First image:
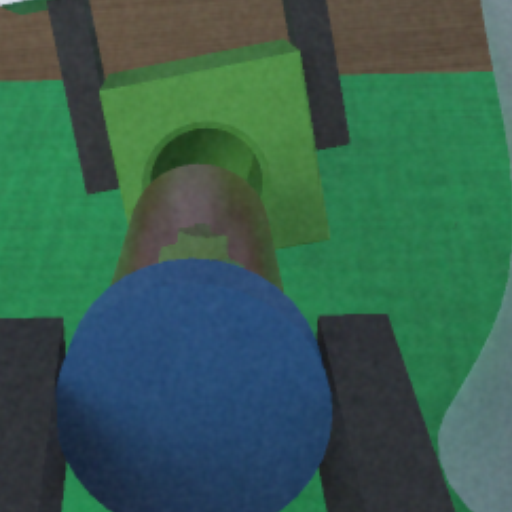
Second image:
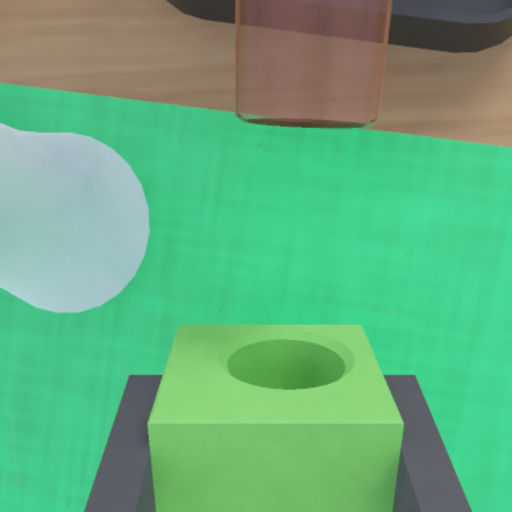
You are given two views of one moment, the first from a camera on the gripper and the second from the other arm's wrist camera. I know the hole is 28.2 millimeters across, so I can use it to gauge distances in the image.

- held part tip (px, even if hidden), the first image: [199, 230]
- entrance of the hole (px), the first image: [206, 185]
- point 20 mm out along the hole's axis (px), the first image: [209, 203]
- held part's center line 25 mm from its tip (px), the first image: [197, 266]
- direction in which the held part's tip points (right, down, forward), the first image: [0.06, -0.27, 0.96]
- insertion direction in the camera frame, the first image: [0.03, -0.27, 0.96]
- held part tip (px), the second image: [305, 122]
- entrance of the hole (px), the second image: [286, 356]
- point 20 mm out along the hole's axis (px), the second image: [288, 275]
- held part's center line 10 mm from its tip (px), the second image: [309, 65]
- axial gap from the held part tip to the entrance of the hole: 51.6 mm
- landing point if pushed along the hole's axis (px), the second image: [297, 360]
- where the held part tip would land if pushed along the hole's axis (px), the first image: [194, 177]
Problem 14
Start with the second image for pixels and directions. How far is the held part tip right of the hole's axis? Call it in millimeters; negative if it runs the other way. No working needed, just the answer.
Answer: 2.6
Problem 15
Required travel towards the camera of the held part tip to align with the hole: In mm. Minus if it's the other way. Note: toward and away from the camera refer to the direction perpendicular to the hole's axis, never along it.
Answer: -2.3
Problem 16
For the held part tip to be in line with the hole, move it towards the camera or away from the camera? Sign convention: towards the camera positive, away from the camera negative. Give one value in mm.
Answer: -2.3
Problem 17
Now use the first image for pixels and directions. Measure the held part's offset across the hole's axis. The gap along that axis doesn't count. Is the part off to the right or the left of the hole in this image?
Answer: The left
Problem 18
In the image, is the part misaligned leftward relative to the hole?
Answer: Yes
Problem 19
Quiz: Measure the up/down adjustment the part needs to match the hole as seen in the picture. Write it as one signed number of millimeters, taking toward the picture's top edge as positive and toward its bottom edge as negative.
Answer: -1.9 mm
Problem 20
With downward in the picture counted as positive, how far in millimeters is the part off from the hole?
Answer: -1.9 mm
